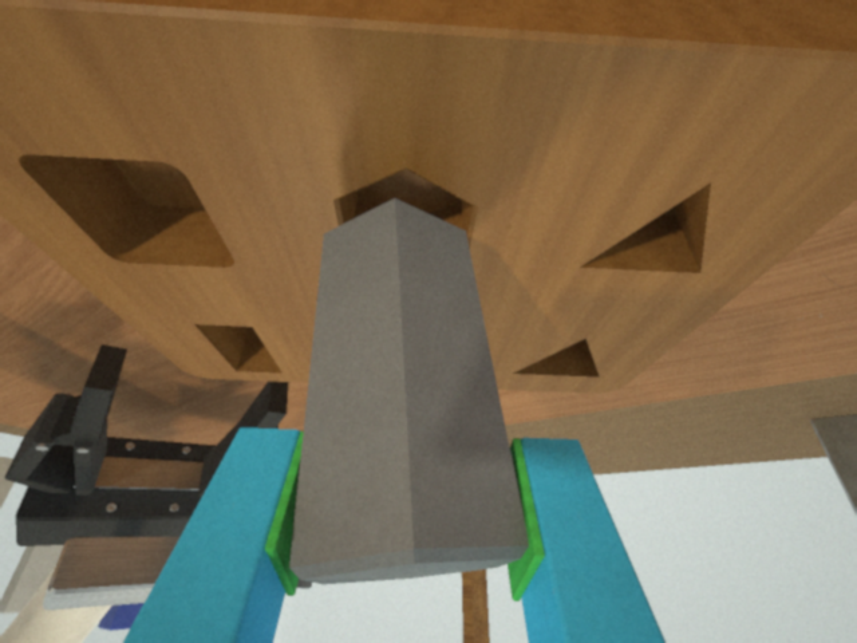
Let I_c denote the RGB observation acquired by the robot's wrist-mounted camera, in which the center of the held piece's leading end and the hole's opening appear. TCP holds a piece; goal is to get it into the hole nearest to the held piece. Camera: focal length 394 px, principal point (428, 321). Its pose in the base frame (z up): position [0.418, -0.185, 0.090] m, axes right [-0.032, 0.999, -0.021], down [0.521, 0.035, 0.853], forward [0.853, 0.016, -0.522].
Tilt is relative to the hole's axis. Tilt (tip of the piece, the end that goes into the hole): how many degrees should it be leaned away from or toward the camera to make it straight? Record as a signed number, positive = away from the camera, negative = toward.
-5°
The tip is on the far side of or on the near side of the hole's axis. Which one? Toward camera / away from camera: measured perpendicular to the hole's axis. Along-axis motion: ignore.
near side
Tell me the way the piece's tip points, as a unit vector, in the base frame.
[0.07, -0.10, -0.99]
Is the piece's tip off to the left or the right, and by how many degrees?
The left, 6°
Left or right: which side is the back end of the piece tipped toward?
Right
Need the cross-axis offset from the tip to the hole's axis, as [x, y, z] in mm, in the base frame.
[2.2, 1.6, 0.0]
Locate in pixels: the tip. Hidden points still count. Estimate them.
(396, 257)
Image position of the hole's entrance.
(406, 233)
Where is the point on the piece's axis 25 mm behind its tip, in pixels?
(401, 355)
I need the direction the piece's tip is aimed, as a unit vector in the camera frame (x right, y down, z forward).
[-0.08, -0.81, 0.58]
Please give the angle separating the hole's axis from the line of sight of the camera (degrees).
46
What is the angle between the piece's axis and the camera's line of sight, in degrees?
45
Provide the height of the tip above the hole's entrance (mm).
9
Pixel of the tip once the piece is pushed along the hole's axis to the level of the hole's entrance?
(399, 226)
